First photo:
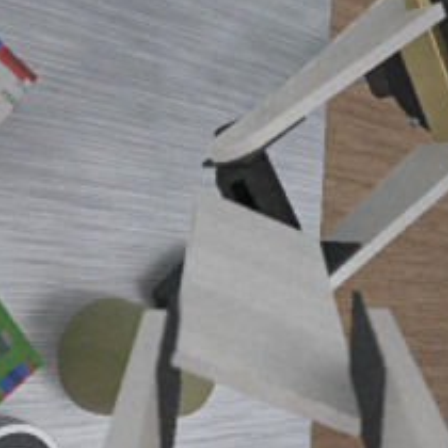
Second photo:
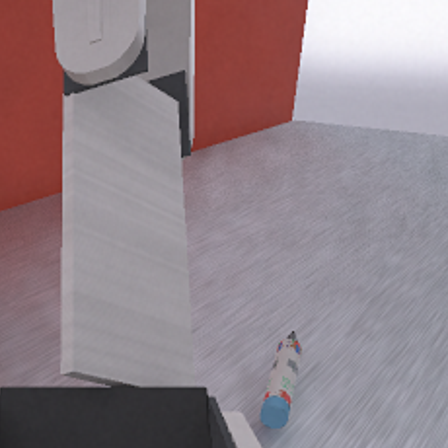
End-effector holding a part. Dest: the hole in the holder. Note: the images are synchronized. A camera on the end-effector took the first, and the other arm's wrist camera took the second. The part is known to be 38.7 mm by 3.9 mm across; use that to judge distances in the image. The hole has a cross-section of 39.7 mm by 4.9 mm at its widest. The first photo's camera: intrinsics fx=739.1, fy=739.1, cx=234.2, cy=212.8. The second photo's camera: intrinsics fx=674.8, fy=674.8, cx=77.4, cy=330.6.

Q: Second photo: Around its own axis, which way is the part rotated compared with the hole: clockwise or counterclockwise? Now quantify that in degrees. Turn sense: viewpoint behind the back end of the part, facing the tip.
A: counterclockwise, 40 degrees

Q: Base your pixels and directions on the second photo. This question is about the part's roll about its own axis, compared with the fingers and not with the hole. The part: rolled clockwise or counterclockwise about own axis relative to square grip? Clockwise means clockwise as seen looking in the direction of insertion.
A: clockwise

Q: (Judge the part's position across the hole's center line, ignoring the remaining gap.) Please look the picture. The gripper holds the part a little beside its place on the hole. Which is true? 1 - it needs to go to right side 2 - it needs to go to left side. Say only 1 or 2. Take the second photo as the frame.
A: 2

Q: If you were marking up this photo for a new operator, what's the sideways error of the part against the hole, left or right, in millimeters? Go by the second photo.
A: Right, 7.0 mm

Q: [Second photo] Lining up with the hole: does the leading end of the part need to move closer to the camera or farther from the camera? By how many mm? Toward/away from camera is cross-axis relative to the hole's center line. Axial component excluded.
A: farther, 0.5 mm

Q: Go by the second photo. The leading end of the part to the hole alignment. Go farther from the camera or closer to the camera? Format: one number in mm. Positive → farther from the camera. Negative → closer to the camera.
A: 0.5
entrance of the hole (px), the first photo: (264, 239)
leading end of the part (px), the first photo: (257, 219)
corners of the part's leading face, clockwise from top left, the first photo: (199, 187), (318, 239), (312, 250), (194, 199)
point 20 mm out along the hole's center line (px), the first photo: (266, 267)
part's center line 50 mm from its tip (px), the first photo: (262, 298)
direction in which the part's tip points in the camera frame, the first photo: [0.00, -0.36, 0.93]
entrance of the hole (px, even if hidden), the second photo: (102, 392)
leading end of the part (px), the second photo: (133, 388)
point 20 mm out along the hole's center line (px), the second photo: (101, 310)
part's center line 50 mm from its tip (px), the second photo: (127, 195)
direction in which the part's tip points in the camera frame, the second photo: [0.00, 0.94, -0.34]
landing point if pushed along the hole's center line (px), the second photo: (133, 391)
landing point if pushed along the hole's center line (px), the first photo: (257, 218)
